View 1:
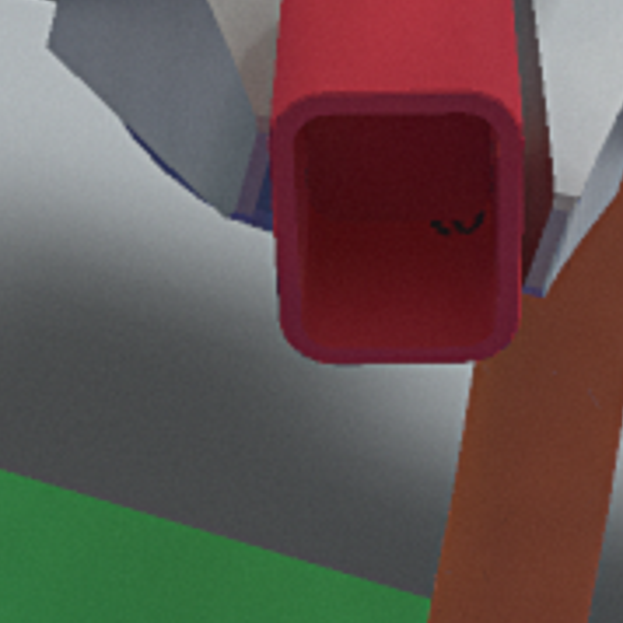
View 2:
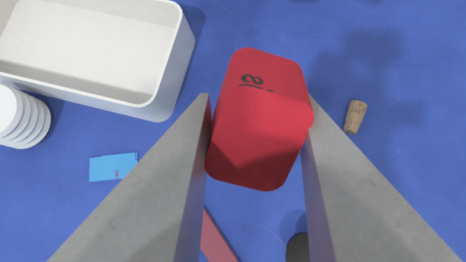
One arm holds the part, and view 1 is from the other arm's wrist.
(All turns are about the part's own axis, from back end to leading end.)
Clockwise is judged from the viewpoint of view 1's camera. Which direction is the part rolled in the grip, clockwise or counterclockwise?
counterclockwise

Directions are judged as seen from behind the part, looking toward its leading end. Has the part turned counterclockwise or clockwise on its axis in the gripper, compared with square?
clockwise

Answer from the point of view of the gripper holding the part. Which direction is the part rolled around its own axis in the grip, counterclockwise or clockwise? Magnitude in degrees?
clockwise, 18°
